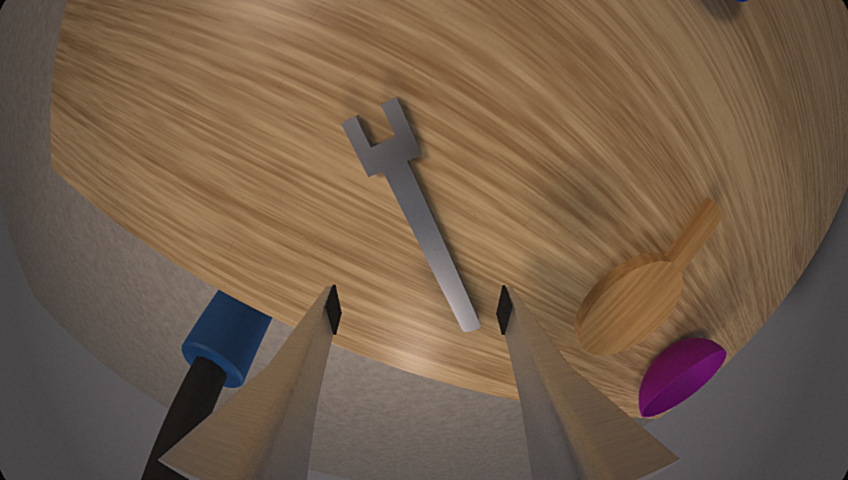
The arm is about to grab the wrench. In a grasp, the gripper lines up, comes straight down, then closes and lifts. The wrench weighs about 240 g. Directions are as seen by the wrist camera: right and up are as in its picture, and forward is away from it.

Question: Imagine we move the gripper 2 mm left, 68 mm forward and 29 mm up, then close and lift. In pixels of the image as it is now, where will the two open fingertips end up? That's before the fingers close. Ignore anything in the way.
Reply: (362, 236) and (471, 236)

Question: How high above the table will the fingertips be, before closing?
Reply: 6 mm

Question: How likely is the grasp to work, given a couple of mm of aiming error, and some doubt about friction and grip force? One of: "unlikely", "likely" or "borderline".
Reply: likely

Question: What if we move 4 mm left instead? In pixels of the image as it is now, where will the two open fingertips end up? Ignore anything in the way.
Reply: (330, 298) and (489, 299)

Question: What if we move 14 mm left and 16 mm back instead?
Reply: (297, 304) and (474, 308)

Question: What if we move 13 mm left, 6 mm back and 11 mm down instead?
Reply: (310, 323) and (472, 326)

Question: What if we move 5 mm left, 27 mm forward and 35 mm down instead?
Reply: (347, 350) and (476, 351)

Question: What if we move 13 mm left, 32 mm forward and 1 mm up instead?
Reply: (332, 285) and (461, 286)

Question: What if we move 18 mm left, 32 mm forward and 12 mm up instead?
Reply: (323, 265) and (452, 266)

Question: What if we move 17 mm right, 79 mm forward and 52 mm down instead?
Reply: (394, 347) and (492, 346)

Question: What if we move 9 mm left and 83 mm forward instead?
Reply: (358, 276) and (458, 277)
